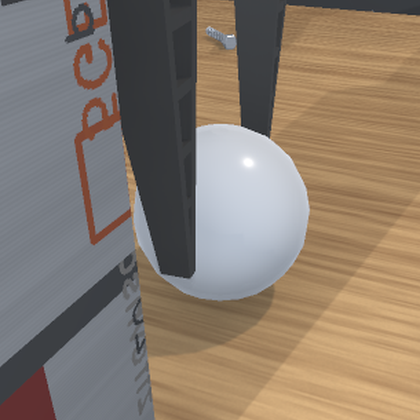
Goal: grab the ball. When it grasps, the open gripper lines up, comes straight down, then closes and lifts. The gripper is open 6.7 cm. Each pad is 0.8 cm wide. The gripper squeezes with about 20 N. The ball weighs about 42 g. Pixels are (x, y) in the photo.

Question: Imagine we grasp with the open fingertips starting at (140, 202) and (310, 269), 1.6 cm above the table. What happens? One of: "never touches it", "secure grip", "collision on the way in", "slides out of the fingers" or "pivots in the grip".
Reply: secure grip
